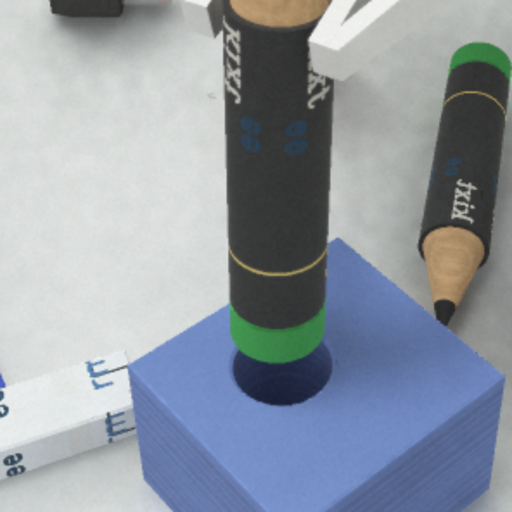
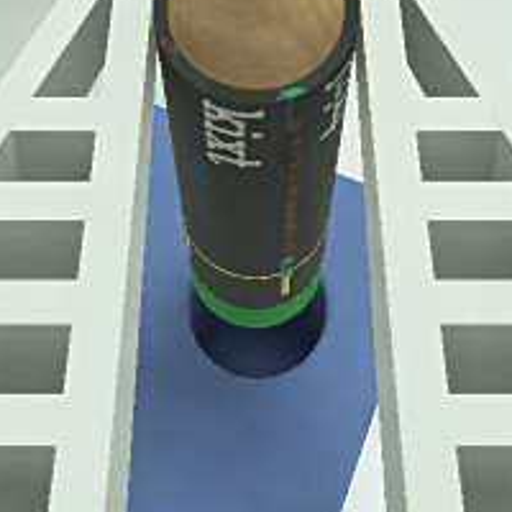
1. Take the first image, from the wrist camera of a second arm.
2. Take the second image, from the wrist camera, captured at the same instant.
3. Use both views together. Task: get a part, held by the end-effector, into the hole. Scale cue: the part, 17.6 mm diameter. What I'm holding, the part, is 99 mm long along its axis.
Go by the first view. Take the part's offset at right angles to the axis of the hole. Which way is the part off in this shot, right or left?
It's off to the left.
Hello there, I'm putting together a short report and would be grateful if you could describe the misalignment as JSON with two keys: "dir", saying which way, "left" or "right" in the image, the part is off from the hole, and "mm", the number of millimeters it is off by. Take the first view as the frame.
{"dir": "left", "mm": 0.8}
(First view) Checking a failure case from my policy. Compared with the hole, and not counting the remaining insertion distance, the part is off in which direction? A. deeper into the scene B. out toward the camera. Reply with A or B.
B
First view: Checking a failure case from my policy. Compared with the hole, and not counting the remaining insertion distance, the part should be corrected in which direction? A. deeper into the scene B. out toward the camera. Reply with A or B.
A
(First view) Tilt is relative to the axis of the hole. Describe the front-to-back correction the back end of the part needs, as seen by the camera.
Leaning toward the camera
